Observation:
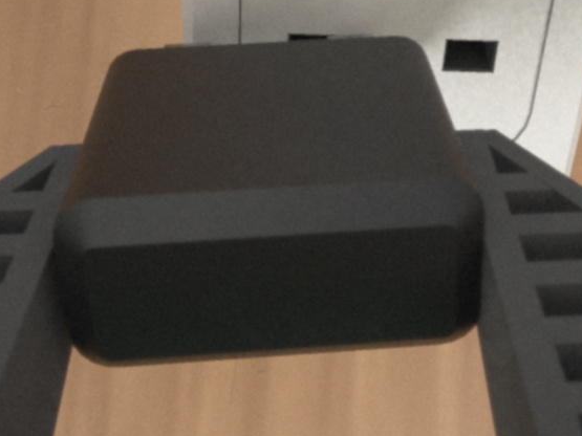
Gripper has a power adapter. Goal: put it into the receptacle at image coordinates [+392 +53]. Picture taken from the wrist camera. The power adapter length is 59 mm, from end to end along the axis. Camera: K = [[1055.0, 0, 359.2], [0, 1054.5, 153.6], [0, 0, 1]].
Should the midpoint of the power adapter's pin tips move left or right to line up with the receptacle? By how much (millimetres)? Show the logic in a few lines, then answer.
Leading end at (270, 51), receptacle at (392, 53)
Gap along the axis ≈ 1.9 mm
Pushed straight in, it lands at (270, 44)
Its miss has a component of 121.1 px left
Scale that way ≈ 7.18 px/mm
Offset = 121.1 / 7.18 = 16.9 mm
Final answer: Right, 16.9 mm
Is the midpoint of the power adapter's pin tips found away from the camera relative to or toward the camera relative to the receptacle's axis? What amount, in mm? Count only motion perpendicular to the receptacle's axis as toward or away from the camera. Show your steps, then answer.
Leading end at (270, 51), receptacle at (392, 53)
Gap along the axis ≈ 1.9 mm
Pushed straight in, it lands at (270, 44)
Its miss has a component of 18.8 px toward the camera
Scale that way ≈ 6.31 px/mm
Offset = 18.8 / 6.31 = 3.0 mm
Final answer: Toward, 3.0 mm
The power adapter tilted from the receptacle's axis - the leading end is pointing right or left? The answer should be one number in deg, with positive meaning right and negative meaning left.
-2
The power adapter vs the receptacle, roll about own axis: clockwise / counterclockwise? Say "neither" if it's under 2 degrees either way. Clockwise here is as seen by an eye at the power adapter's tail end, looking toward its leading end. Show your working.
Across its leading end, its midline runs from (166, 56) to (373, 46)
Matched to the receptacle, that would run from (165, 48) to (373, 54)
So it's rolled about 5° counterclockwise
Final answer: Counterclockwise
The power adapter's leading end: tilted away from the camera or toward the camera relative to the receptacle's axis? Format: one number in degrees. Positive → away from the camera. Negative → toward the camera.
8
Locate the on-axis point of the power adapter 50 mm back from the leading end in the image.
(274, 241)
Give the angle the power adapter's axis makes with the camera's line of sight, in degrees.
21 degrees
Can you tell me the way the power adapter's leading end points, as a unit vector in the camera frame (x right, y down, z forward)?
[-0.08, -0.45, 0.89]
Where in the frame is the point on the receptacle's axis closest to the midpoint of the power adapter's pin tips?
(393, 60)
